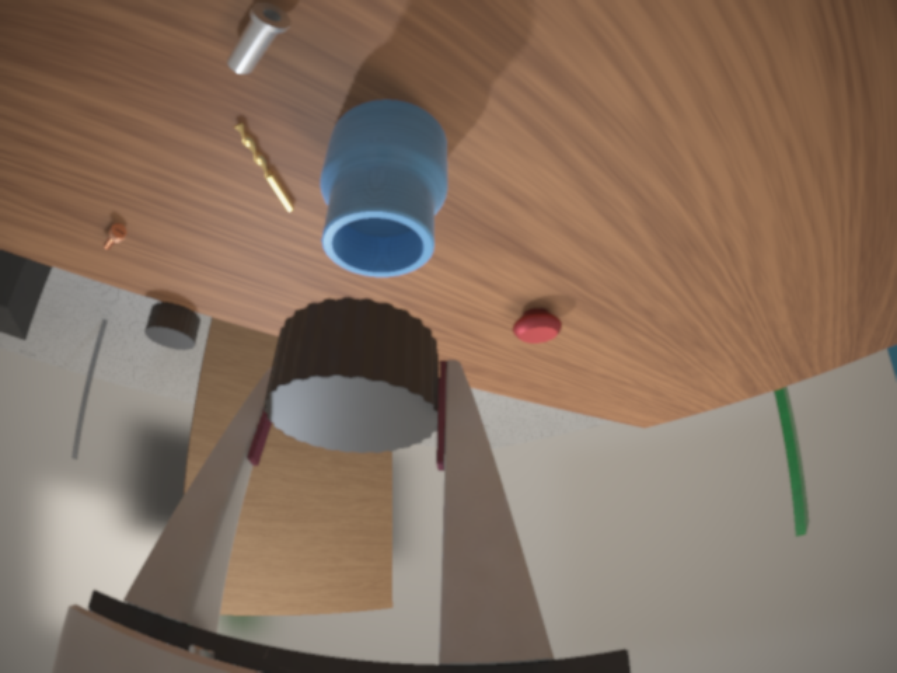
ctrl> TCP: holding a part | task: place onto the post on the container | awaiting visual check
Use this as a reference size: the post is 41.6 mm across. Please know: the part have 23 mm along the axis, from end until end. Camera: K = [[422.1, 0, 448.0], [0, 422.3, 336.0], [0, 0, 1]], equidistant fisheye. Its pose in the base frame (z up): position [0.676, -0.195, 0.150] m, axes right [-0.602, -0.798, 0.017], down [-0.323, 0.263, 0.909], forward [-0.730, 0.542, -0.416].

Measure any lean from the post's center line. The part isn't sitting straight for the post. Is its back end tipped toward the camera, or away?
Toward
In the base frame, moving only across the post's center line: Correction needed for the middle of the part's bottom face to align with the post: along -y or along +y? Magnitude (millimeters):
+y, 5.5 mm
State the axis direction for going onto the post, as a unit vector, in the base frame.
[0.00, 0.00, -1.00]
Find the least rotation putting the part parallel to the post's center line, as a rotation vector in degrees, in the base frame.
[-8, -9, 0]
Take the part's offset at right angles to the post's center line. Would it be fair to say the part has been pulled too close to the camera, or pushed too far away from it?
pulled
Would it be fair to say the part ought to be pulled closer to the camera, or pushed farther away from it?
pushed
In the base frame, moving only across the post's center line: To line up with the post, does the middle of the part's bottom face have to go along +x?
No
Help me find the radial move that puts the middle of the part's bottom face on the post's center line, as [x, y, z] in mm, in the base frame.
[-9.6, 5.5, 0.0]
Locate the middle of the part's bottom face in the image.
[357, 350]
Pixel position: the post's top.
[377, 247]
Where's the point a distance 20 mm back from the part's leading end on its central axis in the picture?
[352, 411]
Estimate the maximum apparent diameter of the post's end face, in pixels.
108 px
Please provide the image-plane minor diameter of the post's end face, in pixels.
64 px
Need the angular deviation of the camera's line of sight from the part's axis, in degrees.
56°
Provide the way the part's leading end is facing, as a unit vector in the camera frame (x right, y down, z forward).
[-0.04, -0.81, 0.59]
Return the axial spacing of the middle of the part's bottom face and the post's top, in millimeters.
45.2 mm
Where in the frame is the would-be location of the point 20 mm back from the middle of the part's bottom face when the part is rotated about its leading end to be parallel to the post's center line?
[353, 416]
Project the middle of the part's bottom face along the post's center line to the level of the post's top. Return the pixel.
[369, 228]
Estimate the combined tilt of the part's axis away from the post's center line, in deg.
12°
